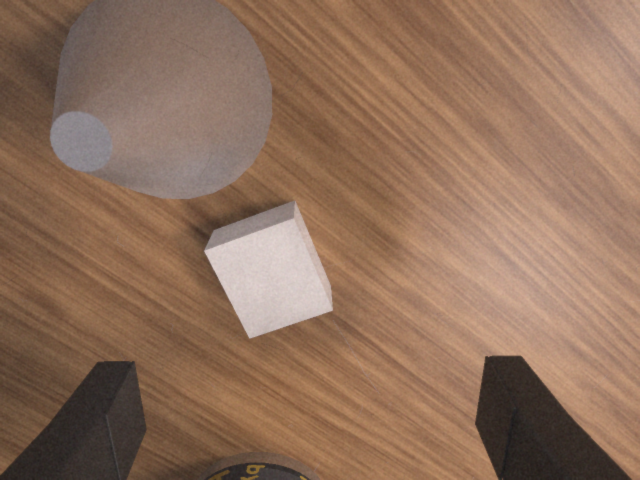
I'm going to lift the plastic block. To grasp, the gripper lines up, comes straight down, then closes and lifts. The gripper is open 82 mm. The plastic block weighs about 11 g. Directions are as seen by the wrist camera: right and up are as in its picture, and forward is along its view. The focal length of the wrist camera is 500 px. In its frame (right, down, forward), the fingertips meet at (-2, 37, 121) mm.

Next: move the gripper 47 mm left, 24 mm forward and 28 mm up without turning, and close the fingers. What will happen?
A finger hits the plastic block on the way in.

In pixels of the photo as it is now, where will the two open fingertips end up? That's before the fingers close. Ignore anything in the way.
(8, 272) and (292, 269)

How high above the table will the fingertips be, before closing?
8 mm

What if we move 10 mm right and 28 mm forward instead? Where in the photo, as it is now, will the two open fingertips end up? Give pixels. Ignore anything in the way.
(208, 366) and (482, 362)

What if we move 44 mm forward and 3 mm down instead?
(189, 362) and (437, 359)

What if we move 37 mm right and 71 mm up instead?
(296, 102) and (632, 101)
